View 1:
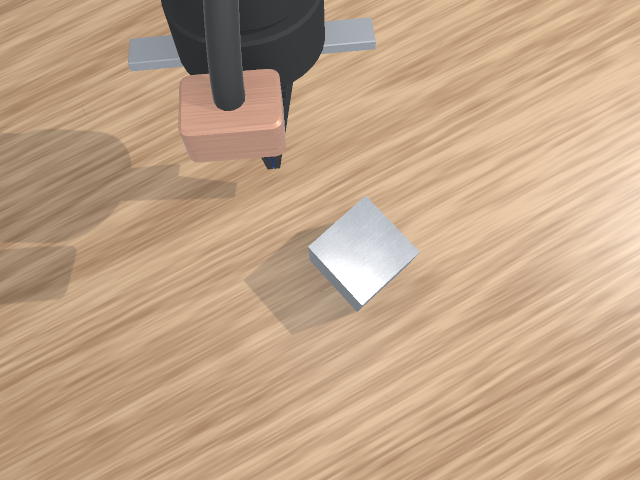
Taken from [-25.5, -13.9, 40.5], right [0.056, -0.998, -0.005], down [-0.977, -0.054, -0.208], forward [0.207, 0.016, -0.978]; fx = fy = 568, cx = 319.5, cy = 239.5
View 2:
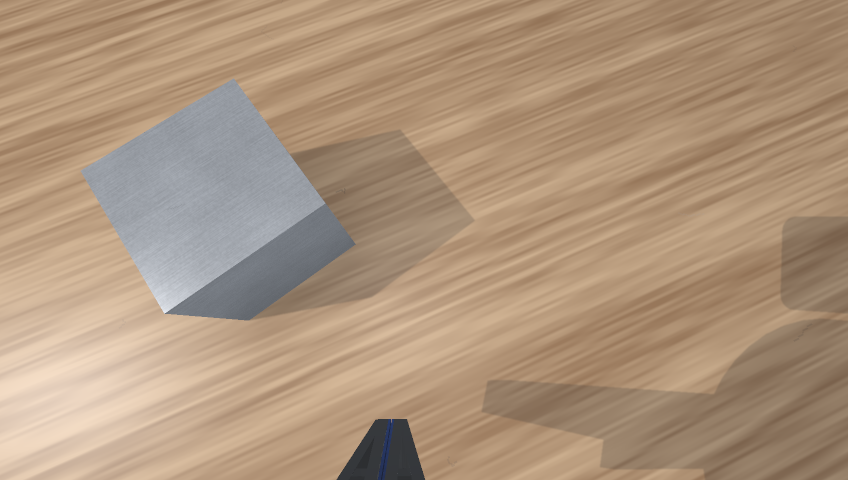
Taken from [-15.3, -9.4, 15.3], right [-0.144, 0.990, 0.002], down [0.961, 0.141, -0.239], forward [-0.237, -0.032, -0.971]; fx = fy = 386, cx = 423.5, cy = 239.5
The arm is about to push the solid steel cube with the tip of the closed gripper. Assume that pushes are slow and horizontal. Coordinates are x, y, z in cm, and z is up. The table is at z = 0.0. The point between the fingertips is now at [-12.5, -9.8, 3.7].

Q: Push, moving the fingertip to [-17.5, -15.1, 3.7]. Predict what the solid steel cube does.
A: It slides along with almost no turn.
